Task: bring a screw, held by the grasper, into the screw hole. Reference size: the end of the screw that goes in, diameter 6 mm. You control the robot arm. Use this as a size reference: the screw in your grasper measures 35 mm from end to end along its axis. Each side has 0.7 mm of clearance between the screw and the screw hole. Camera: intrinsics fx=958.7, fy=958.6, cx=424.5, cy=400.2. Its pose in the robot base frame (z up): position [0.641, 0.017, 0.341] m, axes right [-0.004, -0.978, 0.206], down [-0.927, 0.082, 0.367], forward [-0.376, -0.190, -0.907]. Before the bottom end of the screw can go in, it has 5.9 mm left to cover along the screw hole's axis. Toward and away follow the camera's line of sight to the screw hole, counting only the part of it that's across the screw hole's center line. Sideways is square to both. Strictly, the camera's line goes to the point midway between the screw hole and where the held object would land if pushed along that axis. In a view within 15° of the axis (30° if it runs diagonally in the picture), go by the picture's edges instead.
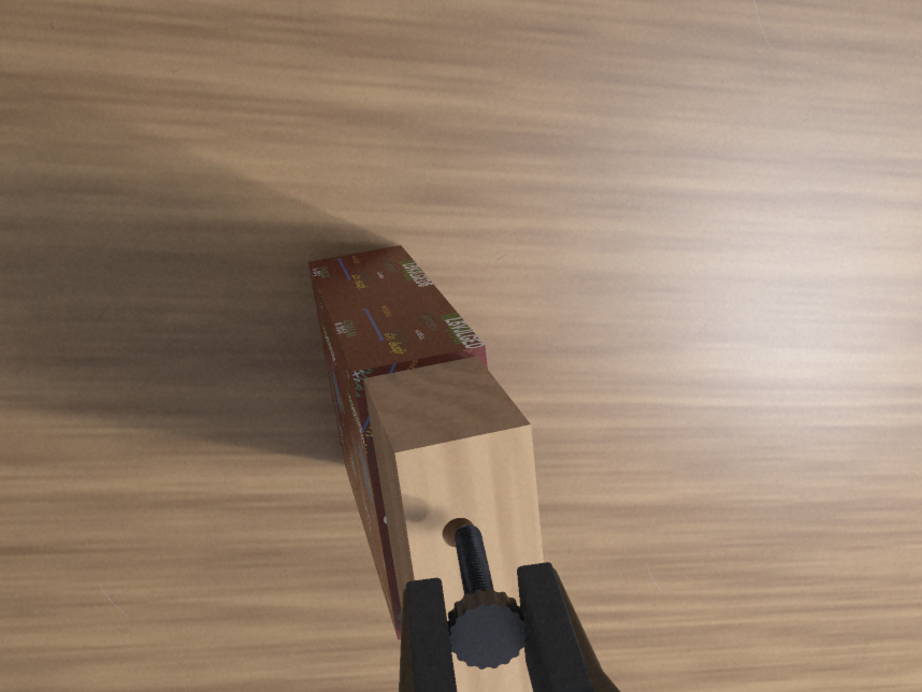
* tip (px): [467, 535]
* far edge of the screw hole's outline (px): [464, 545]

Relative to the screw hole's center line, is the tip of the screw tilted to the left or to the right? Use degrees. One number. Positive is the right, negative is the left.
8

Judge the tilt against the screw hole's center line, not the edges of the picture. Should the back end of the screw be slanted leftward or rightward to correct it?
It should be slanted rightward.

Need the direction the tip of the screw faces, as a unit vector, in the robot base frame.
[0.02, -0.14, -0.99]
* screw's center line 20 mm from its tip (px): [478, 589]
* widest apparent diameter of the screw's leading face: 27 px
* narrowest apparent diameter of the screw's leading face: 23 px
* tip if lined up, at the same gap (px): [465, 546]
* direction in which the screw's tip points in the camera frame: [-0.06, -0.39, 0.92]

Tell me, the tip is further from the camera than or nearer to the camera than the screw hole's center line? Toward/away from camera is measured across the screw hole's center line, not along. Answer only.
nearer

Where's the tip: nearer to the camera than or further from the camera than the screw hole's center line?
nearer

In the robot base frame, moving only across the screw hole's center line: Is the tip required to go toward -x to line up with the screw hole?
yes
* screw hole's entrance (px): [458, 532]
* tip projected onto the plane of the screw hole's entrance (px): [461, 522]

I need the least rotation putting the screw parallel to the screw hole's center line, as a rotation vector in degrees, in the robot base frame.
[8, 1, 0]

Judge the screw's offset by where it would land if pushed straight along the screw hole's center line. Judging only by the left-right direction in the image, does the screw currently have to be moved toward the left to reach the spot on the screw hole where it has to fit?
Yes

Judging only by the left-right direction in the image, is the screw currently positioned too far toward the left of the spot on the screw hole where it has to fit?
No
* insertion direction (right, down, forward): [-0.21, -0.37, 0.91]
